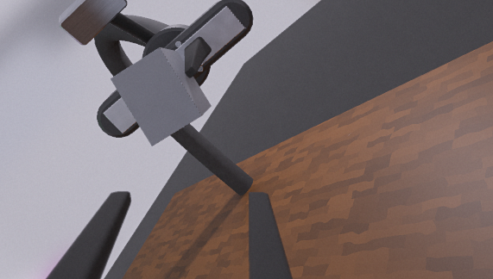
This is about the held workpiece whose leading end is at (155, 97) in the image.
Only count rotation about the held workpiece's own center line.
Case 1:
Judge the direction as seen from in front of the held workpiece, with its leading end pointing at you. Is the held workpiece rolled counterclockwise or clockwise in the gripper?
clockwise
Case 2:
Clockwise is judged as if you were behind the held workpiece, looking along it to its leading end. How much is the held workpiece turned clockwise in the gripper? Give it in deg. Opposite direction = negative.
-9
